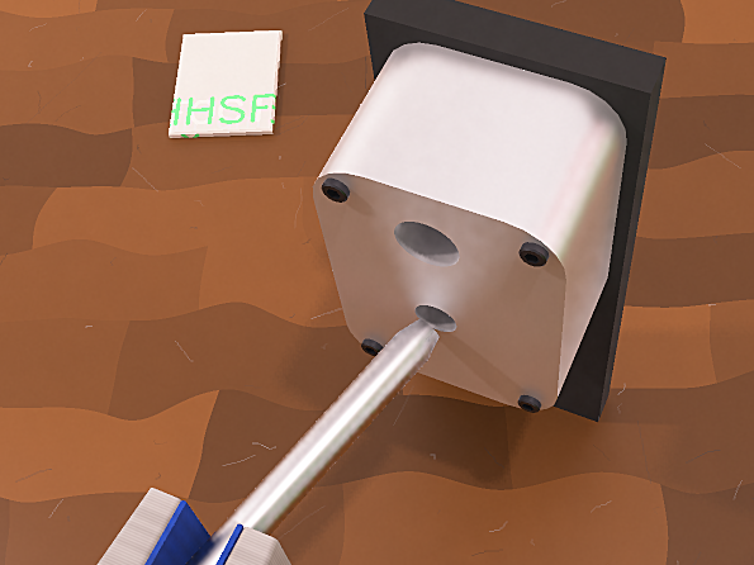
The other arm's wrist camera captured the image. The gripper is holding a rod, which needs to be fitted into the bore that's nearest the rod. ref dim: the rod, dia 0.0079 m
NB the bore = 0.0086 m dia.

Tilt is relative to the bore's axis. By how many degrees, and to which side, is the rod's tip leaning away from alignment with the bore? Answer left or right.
16 degrees, right
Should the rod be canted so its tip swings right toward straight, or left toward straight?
Left
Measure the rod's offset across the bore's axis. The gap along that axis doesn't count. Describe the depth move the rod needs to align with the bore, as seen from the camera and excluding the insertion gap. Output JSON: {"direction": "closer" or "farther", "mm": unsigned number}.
{"direction": "closer", "mm": 3.0}
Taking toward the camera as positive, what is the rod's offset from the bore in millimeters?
-3.0 mm
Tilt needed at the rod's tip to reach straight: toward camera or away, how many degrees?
Away, 13°
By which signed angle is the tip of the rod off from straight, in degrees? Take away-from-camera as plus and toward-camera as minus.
-13°
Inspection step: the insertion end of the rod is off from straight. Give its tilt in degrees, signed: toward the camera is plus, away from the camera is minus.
13°
